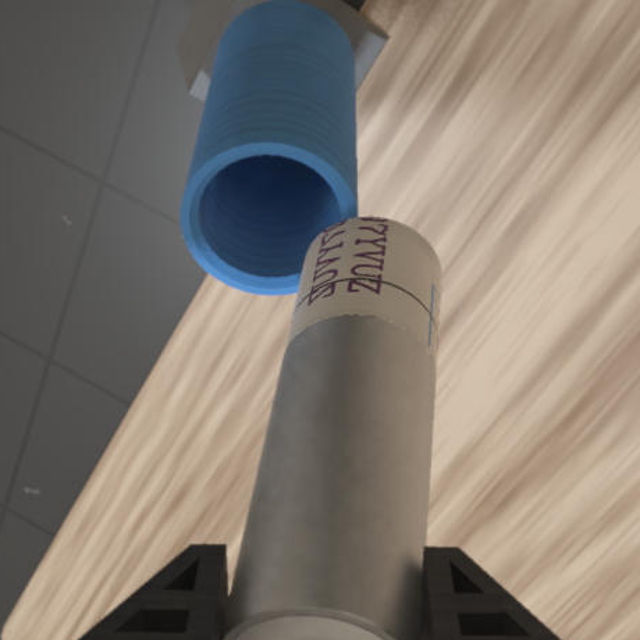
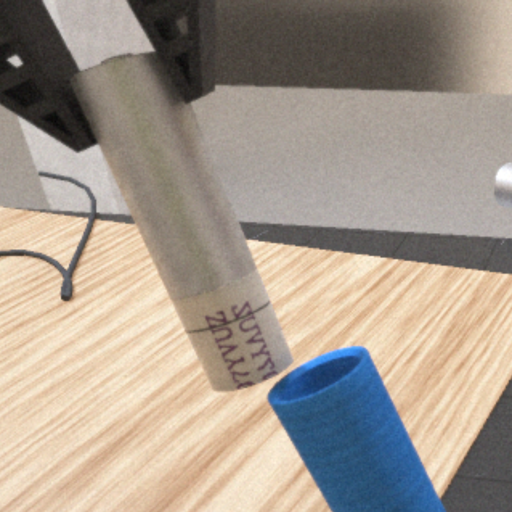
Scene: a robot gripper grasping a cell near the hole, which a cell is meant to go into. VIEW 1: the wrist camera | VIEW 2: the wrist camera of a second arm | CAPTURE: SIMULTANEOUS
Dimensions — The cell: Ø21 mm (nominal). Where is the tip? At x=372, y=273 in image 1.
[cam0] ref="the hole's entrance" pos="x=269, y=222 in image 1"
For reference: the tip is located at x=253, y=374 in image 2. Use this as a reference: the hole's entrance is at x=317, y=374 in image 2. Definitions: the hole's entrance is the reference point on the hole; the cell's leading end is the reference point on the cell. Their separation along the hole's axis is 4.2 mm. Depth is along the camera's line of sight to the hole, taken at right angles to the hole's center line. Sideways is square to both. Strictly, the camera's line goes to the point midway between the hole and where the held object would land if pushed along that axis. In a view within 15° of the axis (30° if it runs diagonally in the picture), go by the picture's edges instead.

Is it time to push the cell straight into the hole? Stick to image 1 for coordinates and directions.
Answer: No. Swing the cell's tail end 6° right and 3° to the near side, pivoting on its tip. Shift the cell 16 mm left and 6 mm to the near side. Then push it straight in.
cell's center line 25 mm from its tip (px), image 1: x=357, y=382
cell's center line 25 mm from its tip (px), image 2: x=211, y=276
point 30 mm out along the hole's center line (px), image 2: x=256, y=257
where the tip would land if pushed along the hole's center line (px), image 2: x=262, y=389
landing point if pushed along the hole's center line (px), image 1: x=372, y=258
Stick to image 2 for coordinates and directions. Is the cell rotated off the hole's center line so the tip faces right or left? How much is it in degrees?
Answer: left, 6°
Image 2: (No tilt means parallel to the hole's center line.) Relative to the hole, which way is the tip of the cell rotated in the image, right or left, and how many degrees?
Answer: Left, 6 degrees
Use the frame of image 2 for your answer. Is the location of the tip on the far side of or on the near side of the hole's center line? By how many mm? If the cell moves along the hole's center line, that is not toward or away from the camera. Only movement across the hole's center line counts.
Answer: far side, 10 mm
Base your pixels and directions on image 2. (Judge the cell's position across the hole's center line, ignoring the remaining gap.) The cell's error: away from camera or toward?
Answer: Away from the camera.
